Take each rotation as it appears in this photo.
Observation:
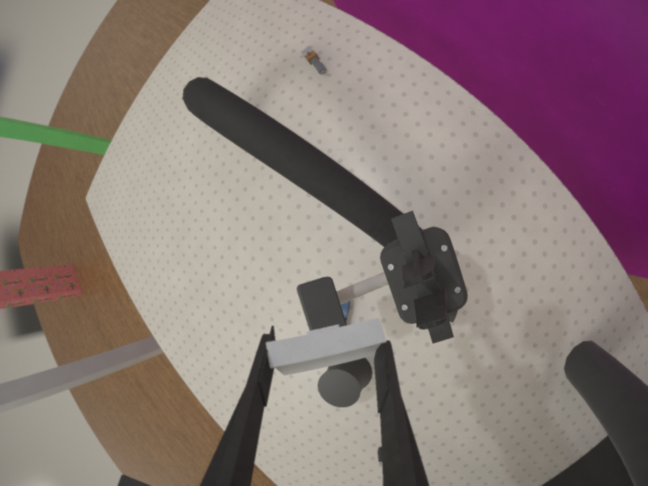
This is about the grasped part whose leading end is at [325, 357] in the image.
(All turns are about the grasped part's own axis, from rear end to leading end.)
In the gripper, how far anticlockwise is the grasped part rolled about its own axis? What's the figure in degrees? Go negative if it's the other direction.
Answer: 16
